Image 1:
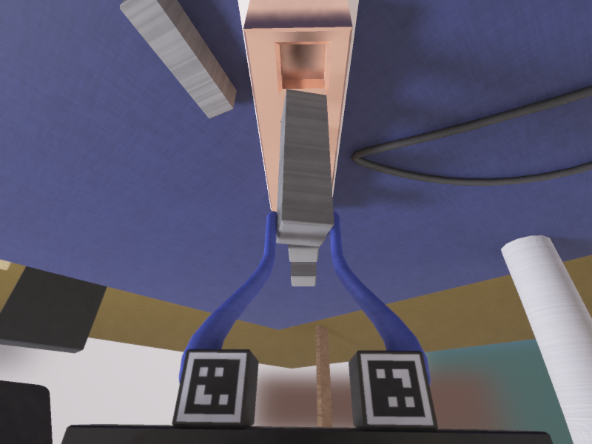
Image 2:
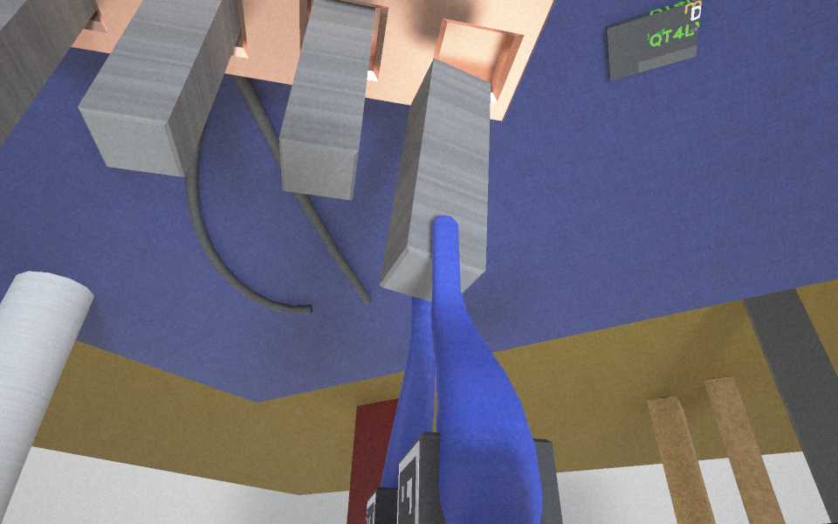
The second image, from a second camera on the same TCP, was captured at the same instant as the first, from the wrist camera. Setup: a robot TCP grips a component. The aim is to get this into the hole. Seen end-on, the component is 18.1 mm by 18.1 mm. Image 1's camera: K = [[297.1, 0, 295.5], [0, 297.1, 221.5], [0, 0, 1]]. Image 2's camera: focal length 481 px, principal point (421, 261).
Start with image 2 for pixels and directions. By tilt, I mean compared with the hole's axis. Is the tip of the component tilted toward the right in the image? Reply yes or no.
yes

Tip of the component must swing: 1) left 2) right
1

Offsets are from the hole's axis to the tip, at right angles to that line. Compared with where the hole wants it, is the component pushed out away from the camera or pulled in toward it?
Pulled in

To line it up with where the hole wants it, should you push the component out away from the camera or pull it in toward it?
Push out

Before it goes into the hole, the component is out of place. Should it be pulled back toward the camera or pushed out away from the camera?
Pushed out

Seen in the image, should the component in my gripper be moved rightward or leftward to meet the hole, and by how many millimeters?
Rightward, 7.5 mm

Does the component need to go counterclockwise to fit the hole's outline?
Yes

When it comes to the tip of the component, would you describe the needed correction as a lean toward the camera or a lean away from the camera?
Toward

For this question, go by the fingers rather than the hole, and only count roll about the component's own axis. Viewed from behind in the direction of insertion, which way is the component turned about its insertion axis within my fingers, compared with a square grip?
Clockwise

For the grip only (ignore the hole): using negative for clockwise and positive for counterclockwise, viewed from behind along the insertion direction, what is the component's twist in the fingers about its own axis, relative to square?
-11°

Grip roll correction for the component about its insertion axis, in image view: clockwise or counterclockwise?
counterclockwise
